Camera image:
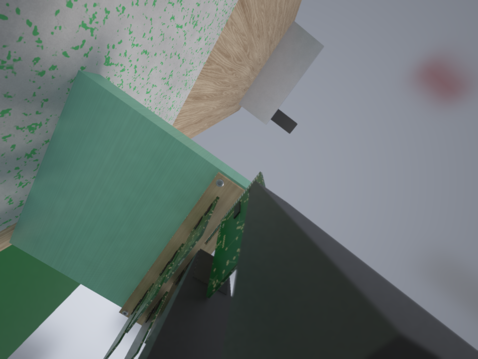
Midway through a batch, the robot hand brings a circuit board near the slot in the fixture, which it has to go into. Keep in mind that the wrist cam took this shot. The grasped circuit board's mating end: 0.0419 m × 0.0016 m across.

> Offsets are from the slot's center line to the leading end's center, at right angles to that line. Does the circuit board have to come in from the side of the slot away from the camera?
No
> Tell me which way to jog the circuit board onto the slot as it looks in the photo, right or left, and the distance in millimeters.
Left, 9.2 millimeters
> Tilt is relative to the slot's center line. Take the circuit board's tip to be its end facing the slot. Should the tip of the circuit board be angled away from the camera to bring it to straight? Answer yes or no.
yes
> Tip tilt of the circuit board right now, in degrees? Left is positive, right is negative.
+4°
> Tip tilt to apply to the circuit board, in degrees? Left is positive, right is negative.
-4°
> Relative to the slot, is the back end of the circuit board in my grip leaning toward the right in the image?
Yes
